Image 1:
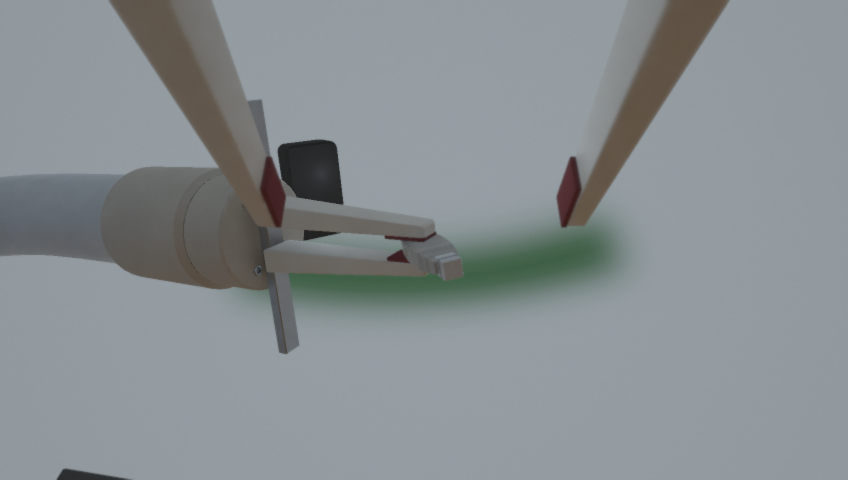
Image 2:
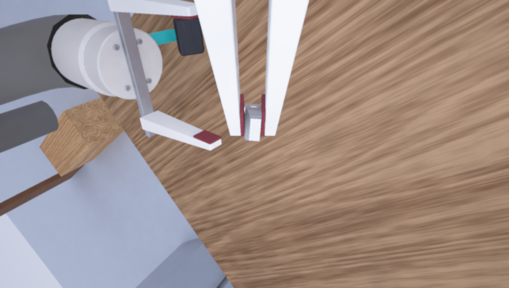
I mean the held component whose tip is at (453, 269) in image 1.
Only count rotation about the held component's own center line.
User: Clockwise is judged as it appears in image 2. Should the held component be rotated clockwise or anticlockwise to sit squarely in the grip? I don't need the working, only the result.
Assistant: Anticlockwise
